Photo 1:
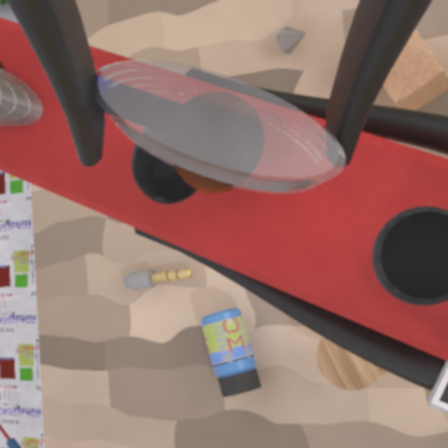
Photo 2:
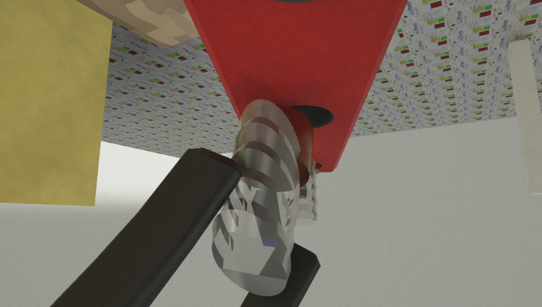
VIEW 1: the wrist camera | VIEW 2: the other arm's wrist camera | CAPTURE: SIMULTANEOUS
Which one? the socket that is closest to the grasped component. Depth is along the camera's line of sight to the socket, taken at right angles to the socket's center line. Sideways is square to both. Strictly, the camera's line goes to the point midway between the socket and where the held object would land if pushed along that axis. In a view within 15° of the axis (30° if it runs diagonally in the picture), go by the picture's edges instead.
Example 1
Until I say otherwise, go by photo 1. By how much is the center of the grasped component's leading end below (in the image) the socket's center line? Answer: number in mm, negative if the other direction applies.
-6.4
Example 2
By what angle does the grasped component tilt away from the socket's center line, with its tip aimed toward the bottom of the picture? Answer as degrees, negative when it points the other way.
6
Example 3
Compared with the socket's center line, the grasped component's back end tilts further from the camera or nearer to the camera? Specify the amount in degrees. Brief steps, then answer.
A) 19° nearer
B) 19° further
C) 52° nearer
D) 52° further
Tip at x=215, y=149
30 mm back along its center line: x=216, y=130
If it were straight, that would be at x=167, y=132
The difference has a component of 42.7 px nearer to the camera
At about 4.31 px/mm, that's 42.7 / 4.31 = 9.9 mm
Its back end leans asin(9.9 / 30) = 19° that way, so its tip points further from the camera
Answer: A
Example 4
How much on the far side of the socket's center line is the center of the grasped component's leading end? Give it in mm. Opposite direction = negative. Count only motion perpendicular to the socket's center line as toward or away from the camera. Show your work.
Photo 1: tip at x=215, y=149, socket at x=169, y=161
Photo 2: tip at x=277, y=127, socket at x=300, y=118
Let g be the gap along the axis, d the offset away from photo 1's camera, and s the offset downward in photo 1
s ≈ -6.4 mm
In photo 1 it looks -10.6 mm out along the axis: 0.42 g + 0.91 d + 0.04 s = -10.6
In photo 2 it looks 2.5 mm out along the axis: 0.93 g + 0.37 d - 0.01 s = 2.5
Solving: g = 8.7 mm, d = -15.4 mm
Answer: -15.4
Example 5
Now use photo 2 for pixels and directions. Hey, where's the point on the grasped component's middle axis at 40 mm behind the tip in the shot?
x=254, y=255
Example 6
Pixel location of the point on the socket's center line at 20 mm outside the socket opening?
x=301, y=173
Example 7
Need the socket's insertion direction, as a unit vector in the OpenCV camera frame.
[0.00, -0.96, 0.28]
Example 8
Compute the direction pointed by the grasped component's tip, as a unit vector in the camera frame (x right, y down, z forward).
[0.15, -0.81, 0.56]
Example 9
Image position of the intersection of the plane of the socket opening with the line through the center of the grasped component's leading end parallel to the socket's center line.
x=277, y=101
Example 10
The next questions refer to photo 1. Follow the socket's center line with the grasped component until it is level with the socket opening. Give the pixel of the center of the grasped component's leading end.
x=226, y=154
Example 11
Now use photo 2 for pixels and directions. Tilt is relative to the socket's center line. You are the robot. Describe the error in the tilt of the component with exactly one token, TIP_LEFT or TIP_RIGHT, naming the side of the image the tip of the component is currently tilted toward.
TIP_RIGHT
